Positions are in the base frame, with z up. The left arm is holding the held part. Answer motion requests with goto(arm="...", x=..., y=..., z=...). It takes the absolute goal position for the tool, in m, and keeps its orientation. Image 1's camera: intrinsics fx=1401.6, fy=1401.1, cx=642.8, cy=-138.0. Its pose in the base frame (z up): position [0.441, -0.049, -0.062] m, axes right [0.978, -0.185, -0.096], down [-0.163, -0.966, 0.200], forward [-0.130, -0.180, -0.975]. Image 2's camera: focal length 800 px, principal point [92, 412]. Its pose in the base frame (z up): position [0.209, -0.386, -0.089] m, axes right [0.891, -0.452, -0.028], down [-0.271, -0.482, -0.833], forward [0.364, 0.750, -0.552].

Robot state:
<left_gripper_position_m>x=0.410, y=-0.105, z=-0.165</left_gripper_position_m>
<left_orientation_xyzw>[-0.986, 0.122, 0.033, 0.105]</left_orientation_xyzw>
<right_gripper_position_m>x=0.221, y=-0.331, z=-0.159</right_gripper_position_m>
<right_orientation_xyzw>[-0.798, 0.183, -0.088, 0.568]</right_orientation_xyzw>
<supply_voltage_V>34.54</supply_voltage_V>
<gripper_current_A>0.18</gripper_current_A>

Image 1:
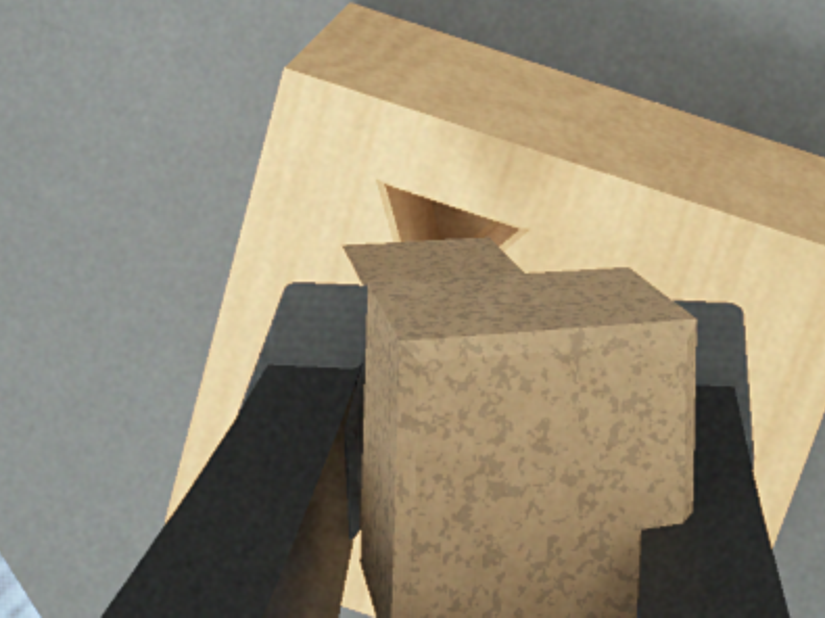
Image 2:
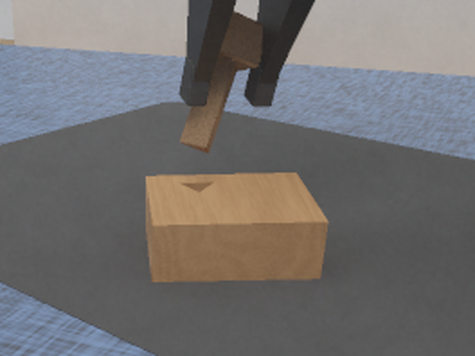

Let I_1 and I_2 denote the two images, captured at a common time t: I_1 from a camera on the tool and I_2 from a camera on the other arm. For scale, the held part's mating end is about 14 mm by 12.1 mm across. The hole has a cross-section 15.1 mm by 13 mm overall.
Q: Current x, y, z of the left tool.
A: x=0.410, y=-0.105, z=-0.165

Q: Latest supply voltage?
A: 34.54 V

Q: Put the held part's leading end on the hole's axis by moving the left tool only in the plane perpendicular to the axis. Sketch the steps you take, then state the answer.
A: Now at x=0.410, y=-0.105, z=-0.165
Move by x=-0.002, y=-0.003, z=0.000
x: 0.410 - 0.002 = 0.408
y: -0.105 - 0.003 = -0.108
z: -0.165 + 0.000 = -0.165
Final answer: goto(arm="left", x=0.408, y=-0.108, z=-0.165)
